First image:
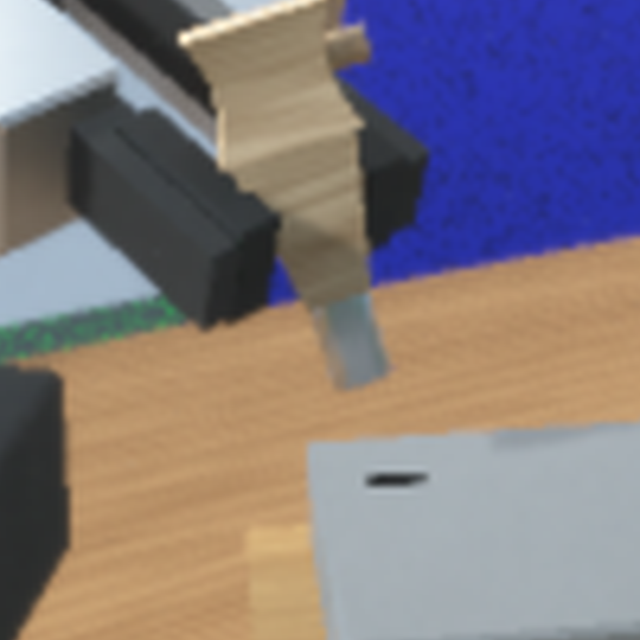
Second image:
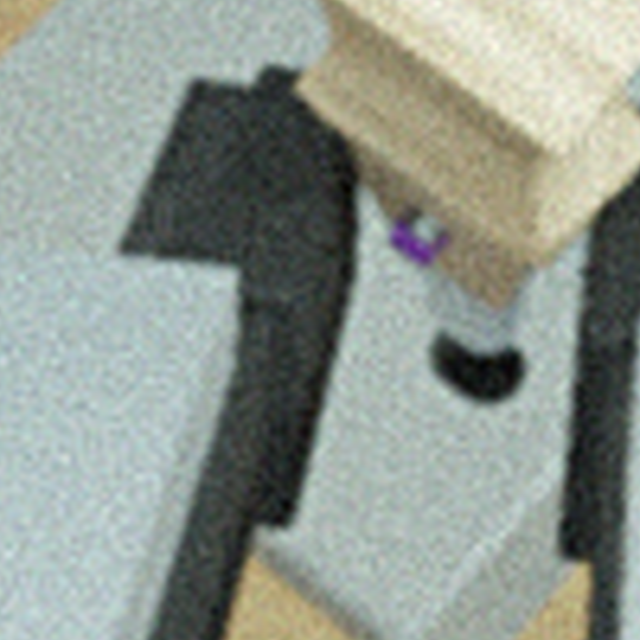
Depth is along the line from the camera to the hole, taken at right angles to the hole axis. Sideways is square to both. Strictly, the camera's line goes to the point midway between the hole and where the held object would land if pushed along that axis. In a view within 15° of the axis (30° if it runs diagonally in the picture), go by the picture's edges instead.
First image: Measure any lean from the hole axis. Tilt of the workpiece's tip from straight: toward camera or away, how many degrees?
Away, 4°
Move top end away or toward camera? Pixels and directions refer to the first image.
away
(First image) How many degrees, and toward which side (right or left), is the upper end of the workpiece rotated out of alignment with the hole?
14° to the left
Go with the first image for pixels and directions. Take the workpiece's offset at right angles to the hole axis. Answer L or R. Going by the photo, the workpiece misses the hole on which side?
L
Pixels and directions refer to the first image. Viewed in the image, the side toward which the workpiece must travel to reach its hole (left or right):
Right
